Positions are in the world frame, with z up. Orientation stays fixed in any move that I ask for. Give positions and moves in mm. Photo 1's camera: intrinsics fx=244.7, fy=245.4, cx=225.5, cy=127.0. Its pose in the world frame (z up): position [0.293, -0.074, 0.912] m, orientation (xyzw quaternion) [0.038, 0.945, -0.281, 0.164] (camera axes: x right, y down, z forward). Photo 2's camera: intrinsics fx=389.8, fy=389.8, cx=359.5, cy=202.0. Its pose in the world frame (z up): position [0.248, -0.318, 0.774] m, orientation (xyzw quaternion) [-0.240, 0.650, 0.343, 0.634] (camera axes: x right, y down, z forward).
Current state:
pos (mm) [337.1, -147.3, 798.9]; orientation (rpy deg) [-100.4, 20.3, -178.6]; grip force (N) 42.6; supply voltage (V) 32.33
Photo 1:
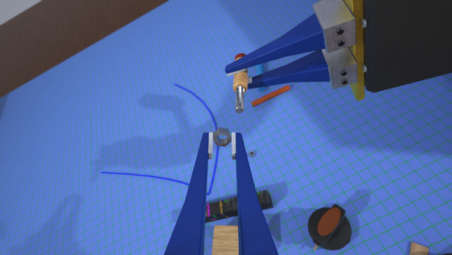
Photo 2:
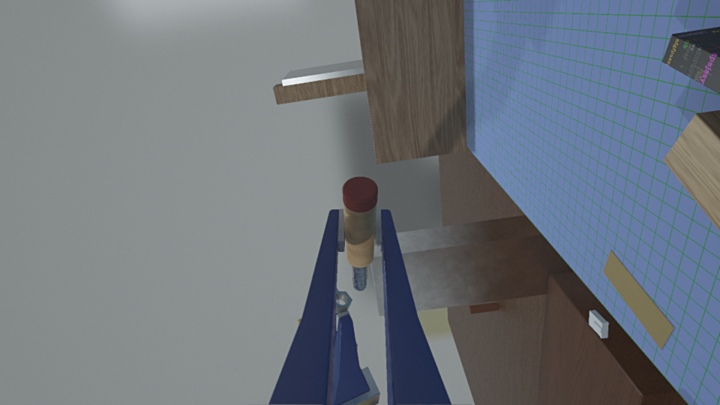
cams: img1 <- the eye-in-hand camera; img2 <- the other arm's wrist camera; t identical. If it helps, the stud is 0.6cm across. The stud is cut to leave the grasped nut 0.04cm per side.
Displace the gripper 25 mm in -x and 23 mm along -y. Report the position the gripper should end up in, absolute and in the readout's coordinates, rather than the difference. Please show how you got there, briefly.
Now at [337.1, -147.3, 798.9]
Move by [-25.0, -23.0, 0.0]
x: 337.1 - 25.0 = 312.1
y: -147.3 - 23.0 = -170.3
z: 798.9 + 0.0 = 798.9
So: [312.1, -170.3, 798.9]
